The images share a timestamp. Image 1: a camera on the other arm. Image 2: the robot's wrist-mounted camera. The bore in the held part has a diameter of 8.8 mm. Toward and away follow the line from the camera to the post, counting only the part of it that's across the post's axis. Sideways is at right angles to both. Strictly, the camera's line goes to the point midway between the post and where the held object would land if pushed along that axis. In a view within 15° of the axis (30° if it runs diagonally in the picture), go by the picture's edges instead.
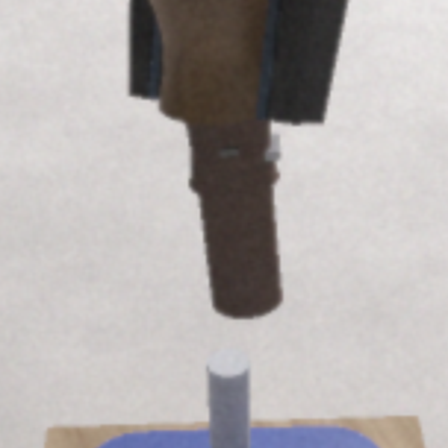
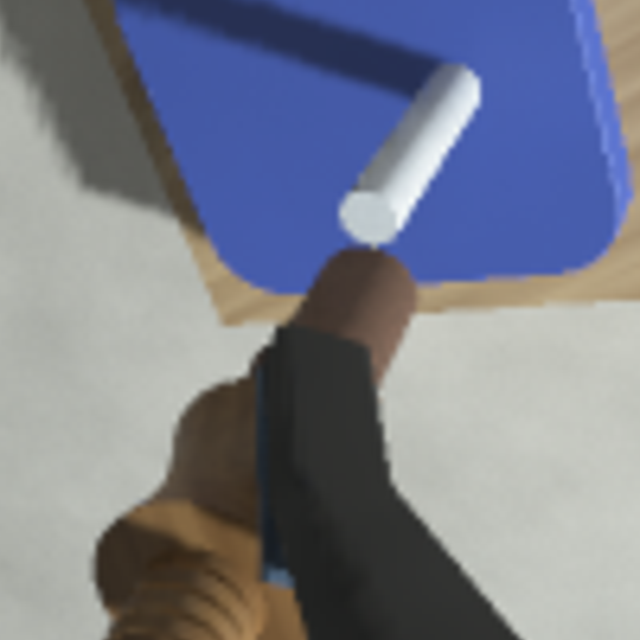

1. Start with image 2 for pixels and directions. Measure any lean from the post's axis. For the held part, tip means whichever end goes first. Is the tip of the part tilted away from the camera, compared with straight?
Yes

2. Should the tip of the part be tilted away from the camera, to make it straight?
No

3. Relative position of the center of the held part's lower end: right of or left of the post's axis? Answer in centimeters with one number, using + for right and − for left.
0.49

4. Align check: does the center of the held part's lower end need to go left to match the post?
yes
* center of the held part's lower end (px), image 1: (247, 301)
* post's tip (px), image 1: (228, 362)
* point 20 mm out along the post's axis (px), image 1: (226, 276)
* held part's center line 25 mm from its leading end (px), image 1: (233, 176)
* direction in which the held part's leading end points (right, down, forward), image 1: [0.11, 0.81, 0.58]
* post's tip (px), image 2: (368, 218)
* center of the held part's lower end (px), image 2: (367, 291)
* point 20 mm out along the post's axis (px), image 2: (311, 304)
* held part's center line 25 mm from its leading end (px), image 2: (310, 397)
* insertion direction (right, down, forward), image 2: [0.40, -0.63, 0.66]
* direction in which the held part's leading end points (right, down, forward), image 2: [0.32, -0.56, 0.76]
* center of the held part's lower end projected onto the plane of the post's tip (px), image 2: (398, 241)
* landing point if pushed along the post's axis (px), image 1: (247, 350)

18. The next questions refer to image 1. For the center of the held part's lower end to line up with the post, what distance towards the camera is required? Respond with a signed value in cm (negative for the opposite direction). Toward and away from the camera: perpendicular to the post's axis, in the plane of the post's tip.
0.33
